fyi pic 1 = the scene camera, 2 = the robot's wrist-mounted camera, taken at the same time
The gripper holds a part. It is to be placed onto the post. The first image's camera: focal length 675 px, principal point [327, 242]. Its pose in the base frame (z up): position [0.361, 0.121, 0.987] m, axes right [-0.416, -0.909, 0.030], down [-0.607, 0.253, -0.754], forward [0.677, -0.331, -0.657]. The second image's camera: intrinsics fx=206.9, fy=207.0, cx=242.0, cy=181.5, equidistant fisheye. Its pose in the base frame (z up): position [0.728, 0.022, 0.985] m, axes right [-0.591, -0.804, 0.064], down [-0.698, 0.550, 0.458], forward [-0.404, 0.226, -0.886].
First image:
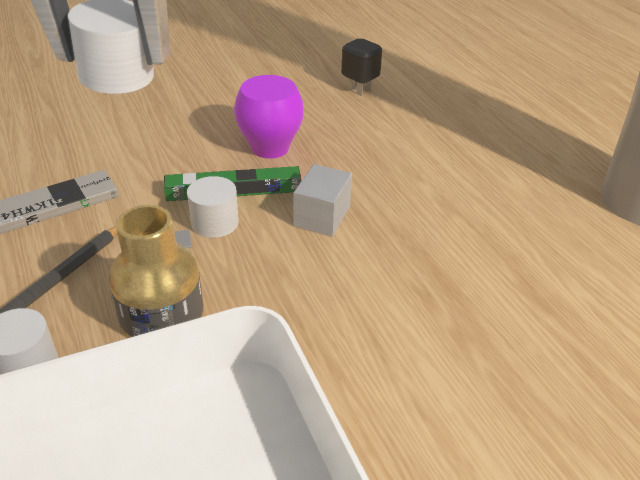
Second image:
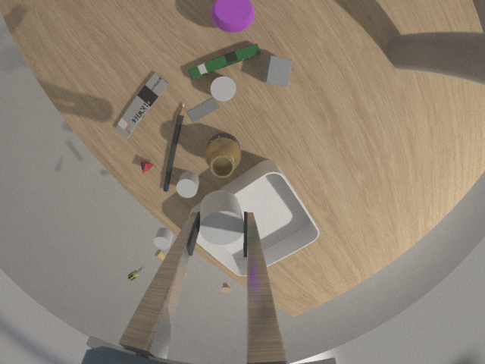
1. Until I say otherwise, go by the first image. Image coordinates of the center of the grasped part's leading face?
[116, 74]
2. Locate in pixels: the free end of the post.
[144, 221]
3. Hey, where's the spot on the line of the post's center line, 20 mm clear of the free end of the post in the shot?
[138, 191]
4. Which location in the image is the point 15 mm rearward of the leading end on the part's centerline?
[112, 44]
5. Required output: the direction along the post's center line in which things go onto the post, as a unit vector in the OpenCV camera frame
[-0.03, 0.75, 0.66]
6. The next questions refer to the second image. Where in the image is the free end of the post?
[222, 167]
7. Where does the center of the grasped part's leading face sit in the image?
[220, 207]
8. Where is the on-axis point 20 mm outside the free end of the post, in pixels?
[221, 174]
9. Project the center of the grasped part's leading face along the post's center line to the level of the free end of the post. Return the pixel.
[222, 167]
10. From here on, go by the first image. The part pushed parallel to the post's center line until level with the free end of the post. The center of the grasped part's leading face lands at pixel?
[144, 221]
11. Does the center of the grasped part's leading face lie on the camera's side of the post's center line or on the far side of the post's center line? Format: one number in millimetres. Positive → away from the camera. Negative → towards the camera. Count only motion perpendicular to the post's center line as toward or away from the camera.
0.0
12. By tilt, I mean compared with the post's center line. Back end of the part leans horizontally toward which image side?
Right
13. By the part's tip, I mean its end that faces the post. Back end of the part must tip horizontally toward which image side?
Left
